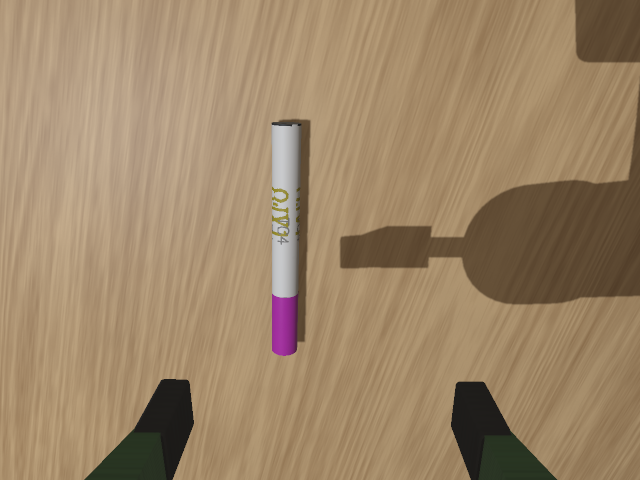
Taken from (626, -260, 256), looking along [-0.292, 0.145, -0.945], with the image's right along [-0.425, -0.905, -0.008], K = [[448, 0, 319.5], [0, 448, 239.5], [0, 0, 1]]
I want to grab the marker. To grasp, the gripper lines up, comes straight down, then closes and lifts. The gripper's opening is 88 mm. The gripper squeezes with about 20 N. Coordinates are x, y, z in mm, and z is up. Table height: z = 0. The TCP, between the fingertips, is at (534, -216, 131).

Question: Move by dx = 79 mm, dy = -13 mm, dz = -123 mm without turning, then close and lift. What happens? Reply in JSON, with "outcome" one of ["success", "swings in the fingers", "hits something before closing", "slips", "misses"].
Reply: {"outcome": "success"}
